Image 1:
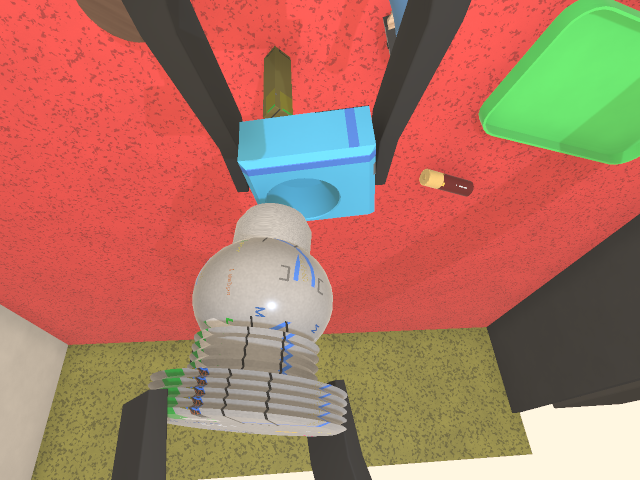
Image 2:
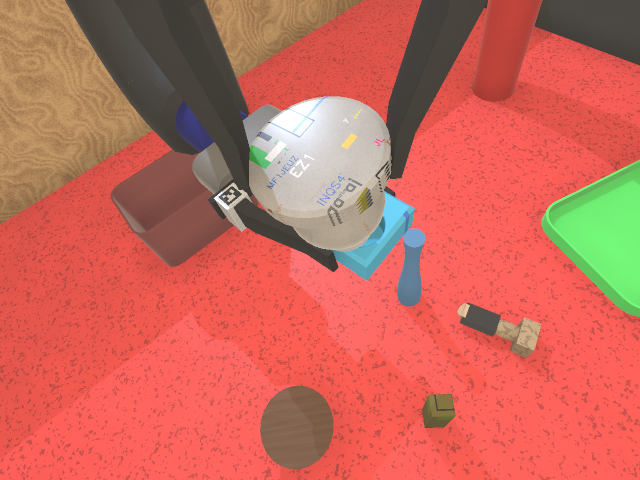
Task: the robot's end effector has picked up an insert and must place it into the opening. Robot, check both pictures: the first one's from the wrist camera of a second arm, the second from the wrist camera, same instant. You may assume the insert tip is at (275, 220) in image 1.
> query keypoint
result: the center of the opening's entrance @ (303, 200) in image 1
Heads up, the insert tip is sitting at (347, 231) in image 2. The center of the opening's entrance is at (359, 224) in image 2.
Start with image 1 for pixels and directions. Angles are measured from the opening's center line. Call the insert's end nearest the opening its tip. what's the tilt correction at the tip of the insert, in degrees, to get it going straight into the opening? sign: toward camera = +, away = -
+2°
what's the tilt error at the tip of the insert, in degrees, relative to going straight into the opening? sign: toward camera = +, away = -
-2°
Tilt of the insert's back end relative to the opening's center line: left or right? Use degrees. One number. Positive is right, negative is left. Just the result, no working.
-7
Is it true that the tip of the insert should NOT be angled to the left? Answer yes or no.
no
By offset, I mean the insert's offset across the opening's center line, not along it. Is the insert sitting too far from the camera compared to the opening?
Yes
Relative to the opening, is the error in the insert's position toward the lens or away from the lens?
Away from the lens
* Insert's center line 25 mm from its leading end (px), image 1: (267, 280)
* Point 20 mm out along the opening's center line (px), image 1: (305, 246)
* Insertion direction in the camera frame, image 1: [-0.07, -0.87, 0.48]
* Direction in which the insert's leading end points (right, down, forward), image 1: [0.06, -0.85, 0.53]
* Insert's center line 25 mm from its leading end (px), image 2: (338, 208)
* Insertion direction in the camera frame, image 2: [0.12, 0.51, 0.85]
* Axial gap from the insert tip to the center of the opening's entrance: 7.6 mm
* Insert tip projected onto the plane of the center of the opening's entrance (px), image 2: (348, 238)
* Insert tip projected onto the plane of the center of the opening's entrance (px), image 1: (275, 204)
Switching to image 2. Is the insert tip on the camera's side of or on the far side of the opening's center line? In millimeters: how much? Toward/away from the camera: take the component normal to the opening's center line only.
8.3 mm to the camera's side
